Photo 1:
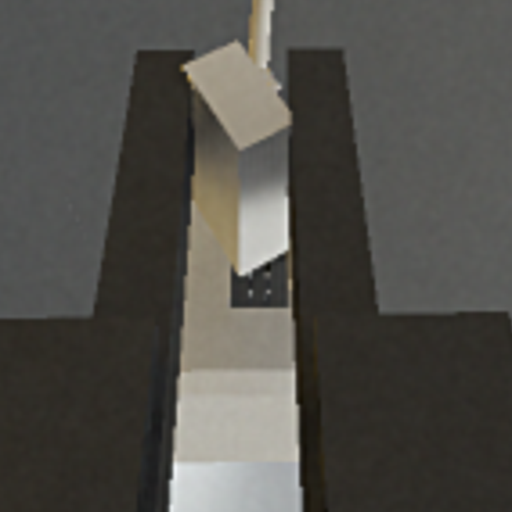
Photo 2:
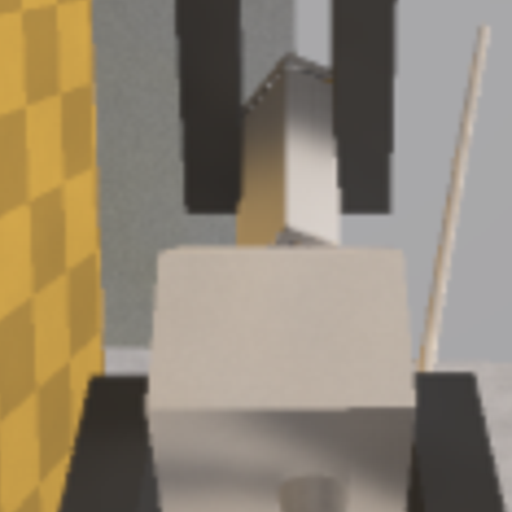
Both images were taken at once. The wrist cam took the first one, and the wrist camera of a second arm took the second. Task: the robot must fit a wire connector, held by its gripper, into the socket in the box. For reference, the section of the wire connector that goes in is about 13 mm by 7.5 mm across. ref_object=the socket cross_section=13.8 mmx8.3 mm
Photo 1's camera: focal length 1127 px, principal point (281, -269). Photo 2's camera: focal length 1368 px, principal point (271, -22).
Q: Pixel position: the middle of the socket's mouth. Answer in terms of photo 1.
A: (259, 261)
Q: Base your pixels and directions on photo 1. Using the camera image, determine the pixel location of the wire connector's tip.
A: (239, 226)
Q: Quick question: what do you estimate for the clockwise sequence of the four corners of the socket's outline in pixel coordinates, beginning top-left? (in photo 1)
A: (231, 217), (287, 216), (289, 307), (229, 308)
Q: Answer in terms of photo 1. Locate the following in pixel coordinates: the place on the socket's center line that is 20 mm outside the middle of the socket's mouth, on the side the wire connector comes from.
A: (260, 176)
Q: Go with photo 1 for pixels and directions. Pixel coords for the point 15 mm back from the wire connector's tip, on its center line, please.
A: (239, 160)
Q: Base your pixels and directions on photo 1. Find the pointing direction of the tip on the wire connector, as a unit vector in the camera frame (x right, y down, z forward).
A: [-0.02, 0.83, 0.56]
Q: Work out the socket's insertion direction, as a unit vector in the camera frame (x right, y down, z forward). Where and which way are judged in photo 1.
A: [-0.02, 0.83, 0.56]
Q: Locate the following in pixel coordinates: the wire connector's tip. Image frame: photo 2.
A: (287, 263)
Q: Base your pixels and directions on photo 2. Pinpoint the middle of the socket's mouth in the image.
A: (310, 324)
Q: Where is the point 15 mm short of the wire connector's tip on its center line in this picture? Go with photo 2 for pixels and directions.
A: (286, 169)
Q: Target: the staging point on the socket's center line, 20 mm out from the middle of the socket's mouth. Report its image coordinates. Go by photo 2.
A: (308, 192)
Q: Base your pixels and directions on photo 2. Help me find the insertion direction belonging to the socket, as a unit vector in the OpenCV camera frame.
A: [0.00, 0.67, -0.74]
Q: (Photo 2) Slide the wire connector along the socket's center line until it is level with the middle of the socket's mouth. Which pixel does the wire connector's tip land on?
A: (287, 324)
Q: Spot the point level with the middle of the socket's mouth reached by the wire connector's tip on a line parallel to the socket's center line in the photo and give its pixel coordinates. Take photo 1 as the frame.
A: (240, 261)
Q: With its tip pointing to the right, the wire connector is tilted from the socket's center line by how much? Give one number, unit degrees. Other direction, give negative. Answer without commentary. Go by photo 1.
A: 0
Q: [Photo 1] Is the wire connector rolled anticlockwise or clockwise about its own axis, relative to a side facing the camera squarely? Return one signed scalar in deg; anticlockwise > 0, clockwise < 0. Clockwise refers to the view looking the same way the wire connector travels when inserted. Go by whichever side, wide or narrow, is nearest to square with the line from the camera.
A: 30
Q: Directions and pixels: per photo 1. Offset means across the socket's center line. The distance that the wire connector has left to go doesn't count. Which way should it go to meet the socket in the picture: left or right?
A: Right
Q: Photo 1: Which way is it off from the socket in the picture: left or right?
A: Left
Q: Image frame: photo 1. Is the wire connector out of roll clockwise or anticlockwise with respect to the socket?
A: Anticlockwise
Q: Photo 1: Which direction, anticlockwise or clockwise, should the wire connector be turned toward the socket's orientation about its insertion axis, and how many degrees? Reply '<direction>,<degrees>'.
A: clockwise,30
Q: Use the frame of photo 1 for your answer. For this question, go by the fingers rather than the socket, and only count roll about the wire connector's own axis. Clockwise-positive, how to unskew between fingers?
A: +30°
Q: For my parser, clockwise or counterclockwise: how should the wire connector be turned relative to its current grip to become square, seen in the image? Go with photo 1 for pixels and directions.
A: clockwise
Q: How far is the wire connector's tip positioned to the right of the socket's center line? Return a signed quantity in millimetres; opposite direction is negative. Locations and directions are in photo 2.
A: -2.8
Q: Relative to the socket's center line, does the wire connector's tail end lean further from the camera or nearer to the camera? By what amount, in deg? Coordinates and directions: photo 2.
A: 0 degrees
